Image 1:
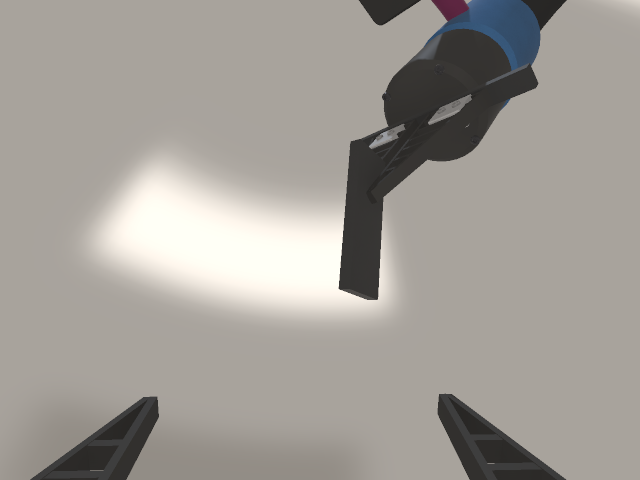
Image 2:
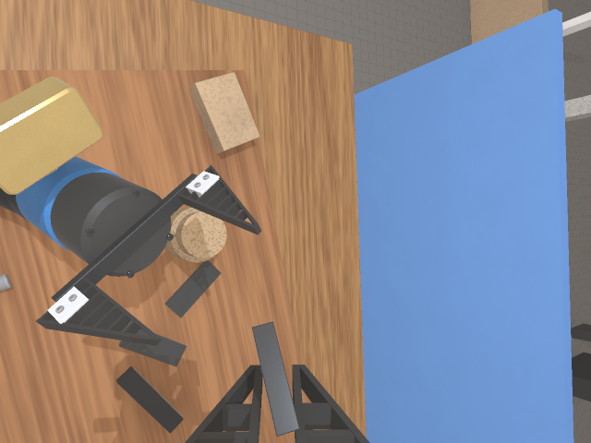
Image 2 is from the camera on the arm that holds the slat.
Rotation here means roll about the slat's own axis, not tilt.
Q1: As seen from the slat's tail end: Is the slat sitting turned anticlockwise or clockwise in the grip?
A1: anticlockwise
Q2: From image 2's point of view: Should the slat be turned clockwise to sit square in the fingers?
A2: yes
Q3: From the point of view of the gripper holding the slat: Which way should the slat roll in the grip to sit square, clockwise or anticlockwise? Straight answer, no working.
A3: clockwise
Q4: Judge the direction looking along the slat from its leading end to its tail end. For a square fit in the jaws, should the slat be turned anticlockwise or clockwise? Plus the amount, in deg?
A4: 14.9° anticlockwise
